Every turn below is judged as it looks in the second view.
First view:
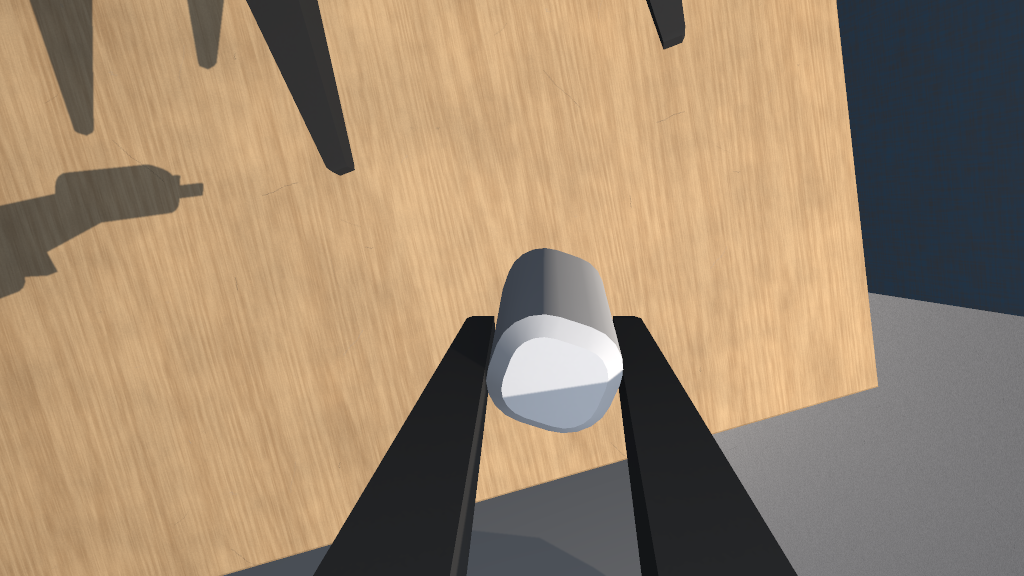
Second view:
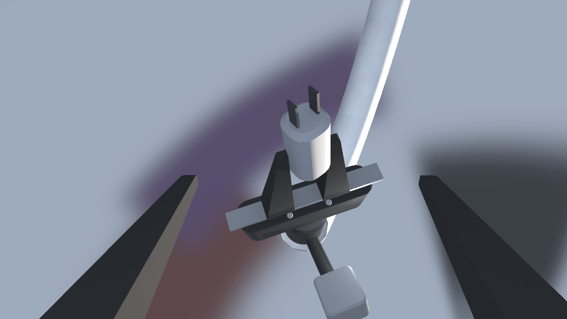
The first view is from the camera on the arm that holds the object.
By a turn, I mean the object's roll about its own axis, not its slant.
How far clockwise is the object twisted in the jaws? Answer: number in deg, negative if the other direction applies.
-20.0
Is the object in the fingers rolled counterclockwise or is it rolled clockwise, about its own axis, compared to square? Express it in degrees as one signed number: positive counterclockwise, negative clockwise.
20.0
